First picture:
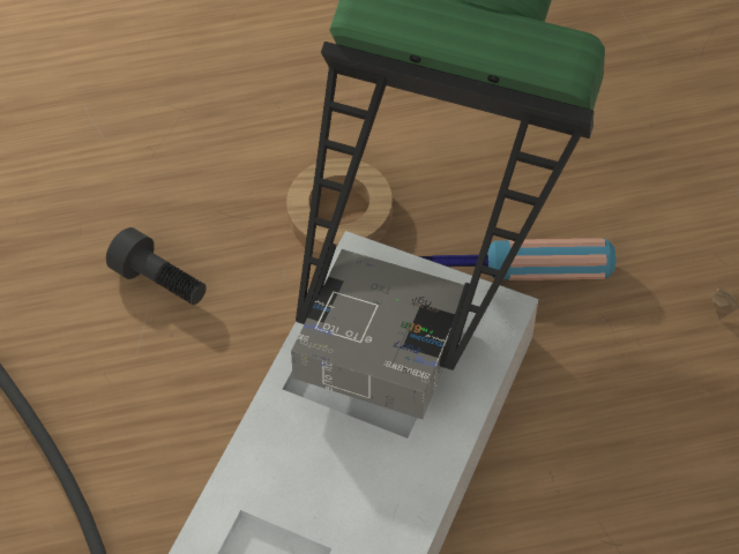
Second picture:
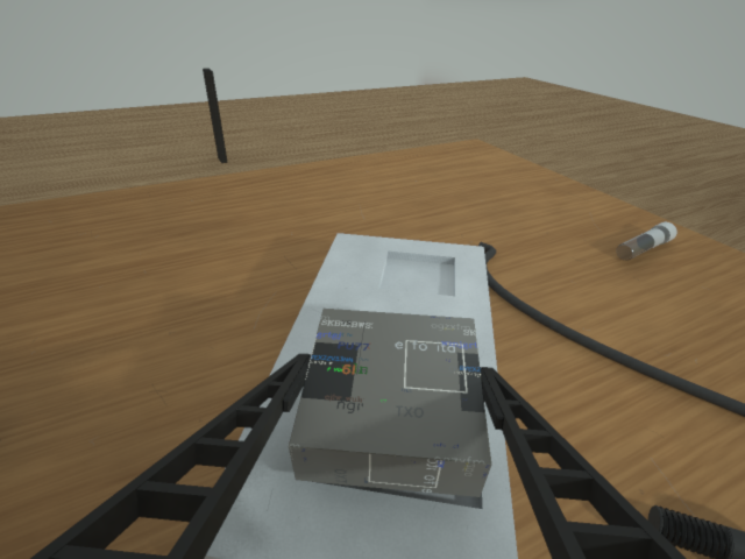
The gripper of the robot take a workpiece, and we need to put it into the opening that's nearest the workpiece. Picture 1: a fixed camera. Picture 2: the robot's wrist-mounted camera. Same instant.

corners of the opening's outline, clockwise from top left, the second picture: (340, 357), (475, 374), (482, 509), (302, 480)
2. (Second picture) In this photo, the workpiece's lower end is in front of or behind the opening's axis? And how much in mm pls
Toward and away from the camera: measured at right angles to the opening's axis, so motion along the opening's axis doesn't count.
in front, 2.3 mm
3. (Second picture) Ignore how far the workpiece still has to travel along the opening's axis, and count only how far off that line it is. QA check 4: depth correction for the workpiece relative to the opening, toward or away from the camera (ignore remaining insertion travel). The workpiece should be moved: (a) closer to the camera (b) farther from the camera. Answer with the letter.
b
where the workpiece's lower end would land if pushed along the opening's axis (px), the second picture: (390, 425)
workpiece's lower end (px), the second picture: (391, 409)
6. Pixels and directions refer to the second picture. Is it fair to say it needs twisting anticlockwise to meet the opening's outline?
No
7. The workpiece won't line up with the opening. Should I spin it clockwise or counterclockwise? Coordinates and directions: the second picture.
Spin it 4° clockwise.
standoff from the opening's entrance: 8.8 mm
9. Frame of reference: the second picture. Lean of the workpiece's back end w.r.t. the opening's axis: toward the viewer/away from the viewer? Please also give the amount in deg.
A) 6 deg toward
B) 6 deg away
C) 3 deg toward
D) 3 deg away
A
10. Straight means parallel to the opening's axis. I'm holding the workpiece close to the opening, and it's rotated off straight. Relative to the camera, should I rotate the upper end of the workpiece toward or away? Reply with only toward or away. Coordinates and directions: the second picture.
away
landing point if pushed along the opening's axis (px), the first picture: (381, 355)
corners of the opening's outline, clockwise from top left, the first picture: (339, 282), (460, 326), (407, 438), (282, 389)
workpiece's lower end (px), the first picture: (380, 345)
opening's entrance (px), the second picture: (399, 420)
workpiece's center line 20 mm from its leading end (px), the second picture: (393, 374)
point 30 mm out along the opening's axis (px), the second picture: (404, 362)
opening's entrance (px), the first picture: (372, 357)
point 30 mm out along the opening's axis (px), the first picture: (370, 322)
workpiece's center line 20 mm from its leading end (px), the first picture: (381, 318)
